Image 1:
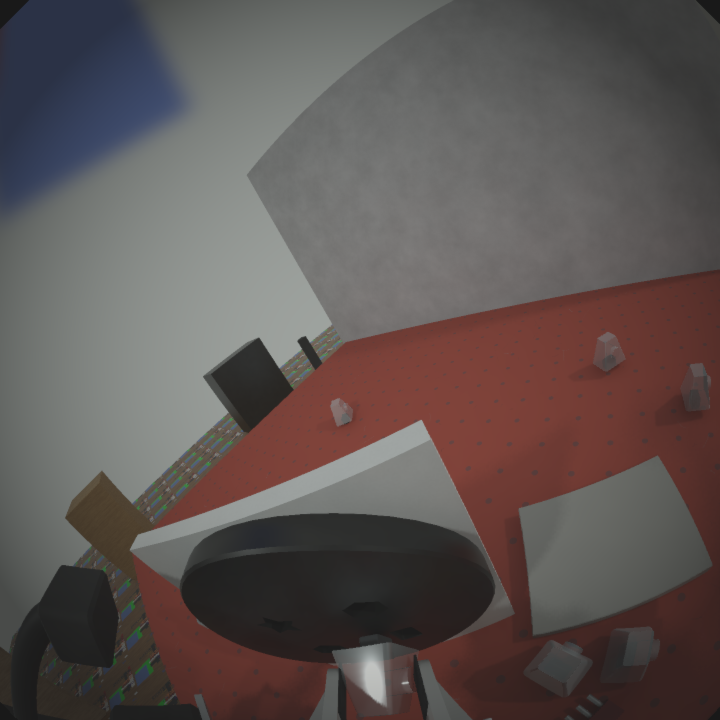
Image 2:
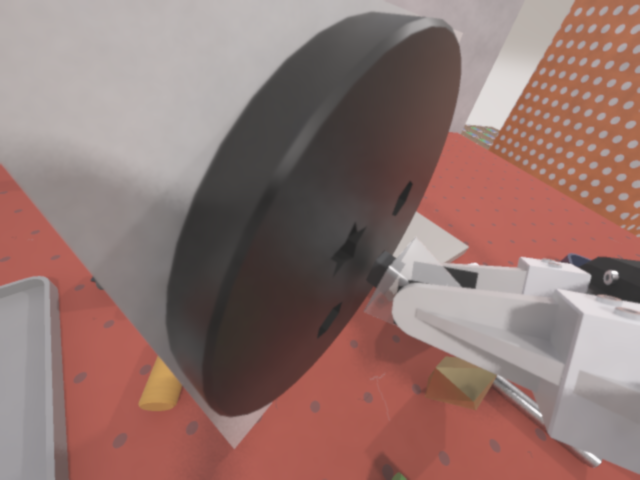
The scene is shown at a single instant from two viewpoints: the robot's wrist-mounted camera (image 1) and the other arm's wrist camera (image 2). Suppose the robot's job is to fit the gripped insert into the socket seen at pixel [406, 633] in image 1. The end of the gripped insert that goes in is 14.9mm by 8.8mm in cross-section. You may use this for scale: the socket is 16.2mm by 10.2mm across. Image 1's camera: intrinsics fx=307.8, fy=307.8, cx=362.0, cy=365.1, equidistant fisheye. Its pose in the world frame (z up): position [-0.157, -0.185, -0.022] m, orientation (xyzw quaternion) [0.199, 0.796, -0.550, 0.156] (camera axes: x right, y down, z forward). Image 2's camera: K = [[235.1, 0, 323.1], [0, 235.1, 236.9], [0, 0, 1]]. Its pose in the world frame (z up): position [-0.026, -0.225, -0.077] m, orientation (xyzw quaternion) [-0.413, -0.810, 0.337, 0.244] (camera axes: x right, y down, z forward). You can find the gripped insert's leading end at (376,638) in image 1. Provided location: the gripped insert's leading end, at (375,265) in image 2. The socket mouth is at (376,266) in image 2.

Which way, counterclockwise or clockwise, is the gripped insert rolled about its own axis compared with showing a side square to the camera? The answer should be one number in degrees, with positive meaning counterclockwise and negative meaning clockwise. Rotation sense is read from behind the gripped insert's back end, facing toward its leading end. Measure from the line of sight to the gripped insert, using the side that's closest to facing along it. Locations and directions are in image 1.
25.2

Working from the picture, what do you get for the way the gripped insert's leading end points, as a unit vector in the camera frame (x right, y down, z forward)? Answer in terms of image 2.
[-0.75, -0.54, 0.38]

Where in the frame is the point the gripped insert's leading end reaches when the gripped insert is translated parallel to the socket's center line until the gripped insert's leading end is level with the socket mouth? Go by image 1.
(375,634)

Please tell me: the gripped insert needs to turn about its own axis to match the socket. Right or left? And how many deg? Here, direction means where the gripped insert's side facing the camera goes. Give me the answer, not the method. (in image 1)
Right, 0.8°

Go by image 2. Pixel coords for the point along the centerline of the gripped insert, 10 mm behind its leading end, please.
(394,279)

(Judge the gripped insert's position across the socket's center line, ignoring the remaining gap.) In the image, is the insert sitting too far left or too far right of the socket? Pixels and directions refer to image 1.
Left

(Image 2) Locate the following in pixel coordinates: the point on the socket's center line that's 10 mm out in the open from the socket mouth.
(394,276)

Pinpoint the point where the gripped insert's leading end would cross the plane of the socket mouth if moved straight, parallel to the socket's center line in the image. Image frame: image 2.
(371,263)

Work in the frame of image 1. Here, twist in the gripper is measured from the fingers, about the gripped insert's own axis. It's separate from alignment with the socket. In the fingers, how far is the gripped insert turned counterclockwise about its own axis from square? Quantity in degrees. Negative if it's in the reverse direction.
25.2

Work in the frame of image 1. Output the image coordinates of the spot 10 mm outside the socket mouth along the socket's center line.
(409,652)

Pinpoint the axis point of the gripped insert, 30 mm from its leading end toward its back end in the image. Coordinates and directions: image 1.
(382,699)

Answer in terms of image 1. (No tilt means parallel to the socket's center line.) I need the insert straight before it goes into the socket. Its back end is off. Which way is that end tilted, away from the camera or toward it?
Away from the camera.

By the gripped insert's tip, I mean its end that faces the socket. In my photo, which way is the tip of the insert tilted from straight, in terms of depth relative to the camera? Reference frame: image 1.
Toward the camera

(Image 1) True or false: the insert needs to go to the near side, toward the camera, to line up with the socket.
False
